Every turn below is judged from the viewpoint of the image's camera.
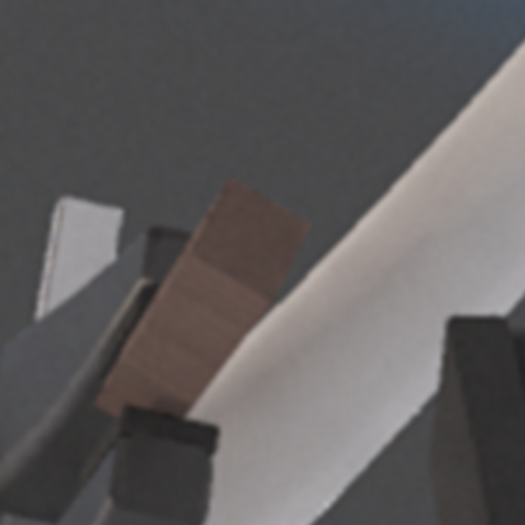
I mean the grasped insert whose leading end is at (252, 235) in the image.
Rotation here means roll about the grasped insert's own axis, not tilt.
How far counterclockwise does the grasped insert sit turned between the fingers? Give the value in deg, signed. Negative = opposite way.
-19.1
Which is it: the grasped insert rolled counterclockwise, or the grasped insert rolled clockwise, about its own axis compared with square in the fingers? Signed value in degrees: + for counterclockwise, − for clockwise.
-19.1
